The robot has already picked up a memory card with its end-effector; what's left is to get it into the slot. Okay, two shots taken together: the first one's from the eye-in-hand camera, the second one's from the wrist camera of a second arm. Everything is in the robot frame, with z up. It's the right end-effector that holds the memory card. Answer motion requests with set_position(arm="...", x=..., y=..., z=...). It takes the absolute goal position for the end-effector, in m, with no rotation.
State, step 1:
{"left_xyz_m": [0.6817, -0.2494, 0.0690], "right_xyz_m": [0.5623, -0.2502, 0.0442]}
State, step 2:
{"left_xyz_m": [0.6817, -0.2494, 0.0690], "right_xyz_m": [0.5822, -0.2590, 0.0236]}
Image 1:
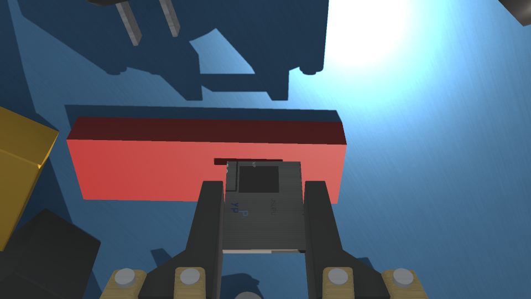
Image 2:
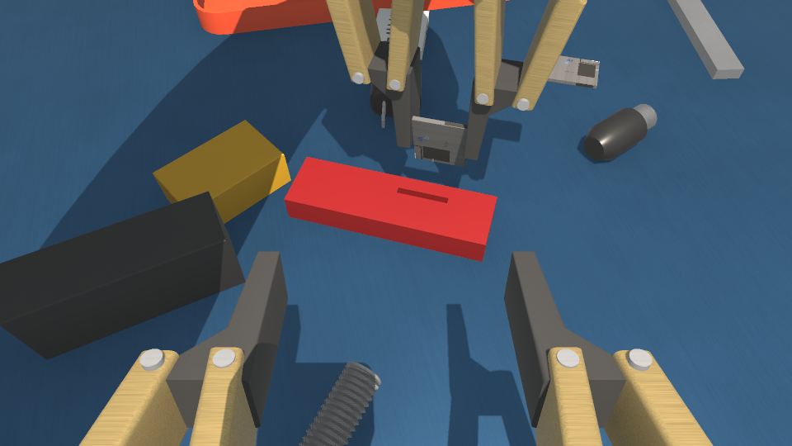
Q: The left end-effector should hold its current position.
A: set_position(arm="left", x=0.6817, y=-0.2494, z=0.0690)
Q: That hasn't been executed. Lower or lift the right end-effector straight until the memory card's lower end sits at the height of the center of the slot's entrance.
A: set_position(arm="right", x=0.5822, y=-0.2590, z=0.0096)
